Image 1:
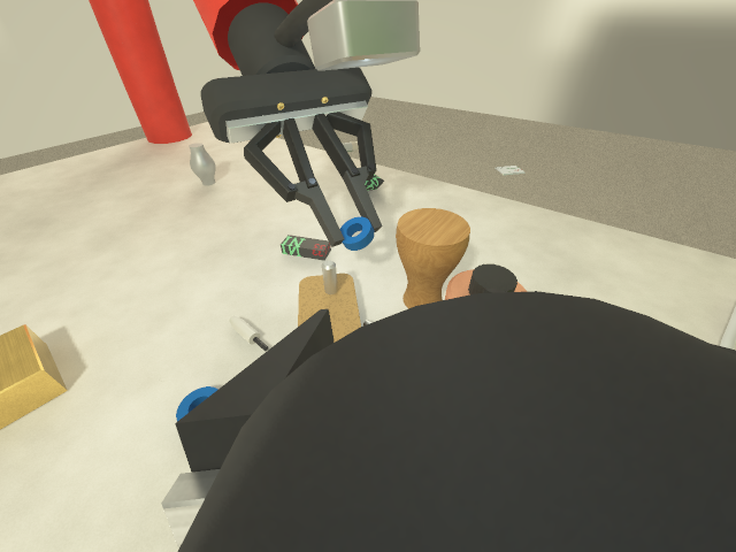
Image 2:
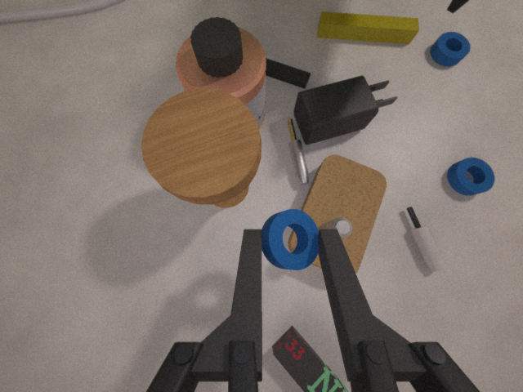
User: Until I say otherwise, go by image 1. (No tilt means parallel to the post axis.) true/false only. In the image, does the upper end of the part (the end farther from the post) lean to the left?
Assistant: true

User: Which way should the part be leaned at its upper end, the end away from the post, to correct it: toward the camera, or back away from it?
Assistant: Back away from it

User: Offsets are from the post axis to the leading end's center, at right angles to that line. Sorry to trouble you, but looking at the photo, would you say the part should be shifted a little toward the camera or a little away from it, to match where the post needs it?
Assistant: toward

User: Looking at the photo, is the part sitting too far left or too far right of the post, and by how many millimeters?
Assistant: Too far right, 22.7 mm
